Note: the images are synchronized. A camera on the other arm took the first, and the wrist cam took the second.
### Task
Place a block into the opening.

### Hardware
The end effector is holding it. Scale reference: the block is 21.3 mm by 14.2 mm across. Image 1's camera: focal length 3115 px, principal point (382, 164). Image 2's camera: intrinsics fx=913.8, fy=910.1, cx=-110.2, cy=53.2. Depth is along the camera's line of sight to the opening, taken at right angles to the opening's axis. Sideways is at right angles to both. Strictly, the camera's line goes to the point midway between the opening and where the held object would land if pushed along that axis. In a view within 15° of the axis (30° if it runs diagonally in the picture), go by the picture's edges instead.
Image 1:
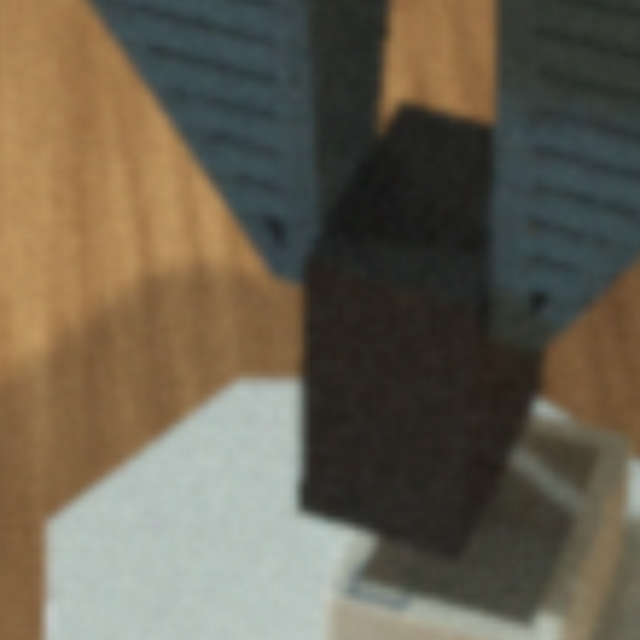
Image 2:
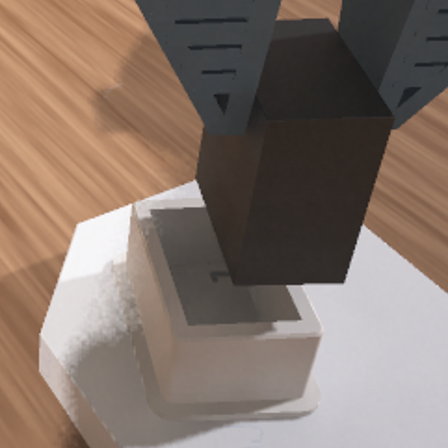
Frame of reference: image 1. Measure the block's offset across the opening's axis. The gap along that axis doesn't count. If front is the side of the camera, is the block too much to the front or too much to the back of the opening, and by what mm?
Too much to the back, 0.8 mm.
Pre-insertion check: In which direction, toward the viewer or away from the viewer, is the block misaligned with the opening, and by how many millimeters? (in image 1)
Away from the viewer, 0.8 mm
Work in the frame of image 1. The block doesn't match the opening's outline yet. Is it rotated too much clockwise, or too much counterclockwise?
It's rotated too much clockwise.
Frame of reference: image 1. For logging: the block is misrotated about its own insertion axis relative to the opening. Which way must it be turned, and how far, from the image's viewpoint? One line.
counterclockwise 2.1 degrees
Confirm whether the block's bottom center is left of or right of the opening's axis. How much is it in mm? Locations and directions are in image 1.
left, 5.5 mm
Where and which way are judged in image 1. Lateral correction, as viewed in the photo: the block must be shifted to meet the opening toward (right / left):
Right
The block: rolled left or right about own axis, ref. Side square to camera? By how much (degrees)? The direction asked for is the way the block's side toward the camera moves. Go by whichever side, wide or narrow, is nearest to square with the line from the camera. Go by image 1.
left, 17.6 degrees
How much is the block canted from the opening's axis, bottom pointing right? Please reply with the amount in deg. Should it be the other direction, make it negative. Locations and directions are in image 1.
0.0
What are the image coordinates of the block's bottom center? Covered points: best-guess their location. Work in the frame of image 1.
(422, 452)
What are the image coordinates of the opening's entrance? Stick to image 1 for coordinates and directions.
(483, 512)
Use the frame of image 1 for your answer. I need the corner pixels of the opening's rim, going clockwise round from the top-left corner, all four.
(438, 404), (604, 447), (532, 628), (356, 580)
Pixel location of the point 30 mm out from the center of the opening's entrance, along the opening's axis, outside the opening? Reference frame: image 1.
(504, 248)
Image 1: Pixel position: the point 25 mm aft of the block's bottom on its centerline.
(435, 228)
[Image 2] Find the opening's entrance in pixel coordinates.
(220, 261)
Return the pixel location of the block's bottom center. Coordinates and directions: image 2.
(264, 227)
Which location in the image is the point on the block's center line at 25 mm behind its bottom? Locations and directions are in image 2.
(295, 85)
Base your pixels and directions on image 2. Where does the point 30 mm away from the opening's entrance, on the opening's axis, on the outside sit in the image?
(251, 96)
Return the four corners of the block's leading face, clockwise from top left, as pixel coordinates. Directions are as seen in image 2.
(195, 177), (291, 175), (344, 284), (233, 286)
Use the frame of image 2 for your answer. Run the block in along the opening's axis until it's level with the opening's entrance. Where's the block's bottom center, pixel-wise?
(257, 255)
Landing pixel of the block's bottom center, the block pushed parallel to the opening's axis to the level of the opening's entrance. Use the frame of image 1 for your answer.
(419, 500)
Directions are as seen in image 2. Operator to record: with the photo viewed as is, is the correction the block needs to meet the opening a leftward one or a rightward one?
Leftward
